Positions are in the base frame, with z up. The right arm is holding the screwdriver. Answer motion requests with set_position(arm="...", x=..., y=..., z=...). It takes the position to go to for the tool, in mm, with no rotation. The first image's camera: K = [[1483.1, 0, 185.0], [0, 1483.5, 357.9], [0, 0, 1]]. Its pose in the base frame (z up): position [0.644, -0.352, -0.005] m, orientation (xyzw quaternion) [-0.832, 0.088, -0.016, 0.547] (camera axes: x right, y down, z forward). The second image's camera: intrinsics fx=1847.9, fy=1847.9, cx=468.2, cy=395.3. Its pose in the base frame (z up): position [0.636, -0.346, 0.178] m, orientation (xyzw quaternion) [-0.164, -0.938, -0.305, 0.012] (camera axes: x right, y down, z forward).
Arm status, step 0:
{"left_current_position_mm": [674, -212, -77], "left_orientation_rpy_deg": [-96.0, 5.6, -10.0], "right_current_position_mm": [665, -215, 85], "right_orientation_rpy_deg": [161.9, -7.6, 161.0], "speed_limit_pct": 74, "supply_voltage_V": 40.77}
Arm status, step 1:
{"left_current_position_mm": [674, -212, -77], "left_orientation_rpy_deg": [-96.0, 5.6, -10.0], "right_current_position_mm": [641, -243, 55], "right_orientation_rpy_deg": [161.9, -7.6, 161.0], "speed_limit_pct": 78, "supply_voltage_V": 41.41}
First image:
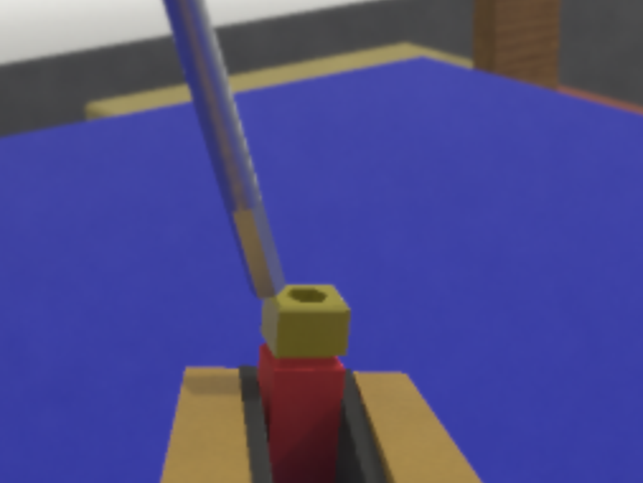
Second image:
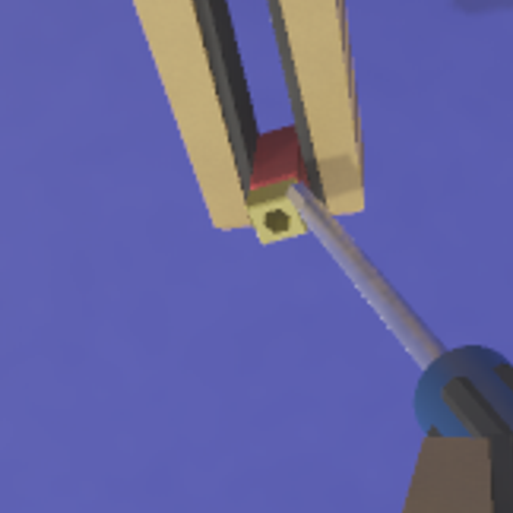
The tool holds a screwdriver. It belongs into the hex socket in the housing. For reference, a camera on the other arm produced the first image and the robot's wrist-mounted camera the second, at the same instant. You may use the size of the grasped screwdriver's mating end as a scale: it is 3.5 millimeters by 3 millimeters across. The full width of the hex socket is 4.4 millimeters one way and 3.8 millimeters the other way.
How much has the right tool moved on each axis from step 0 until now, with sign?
[-24, -28, -30]

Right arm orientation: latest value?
[161.9, -7.6, 161.0]
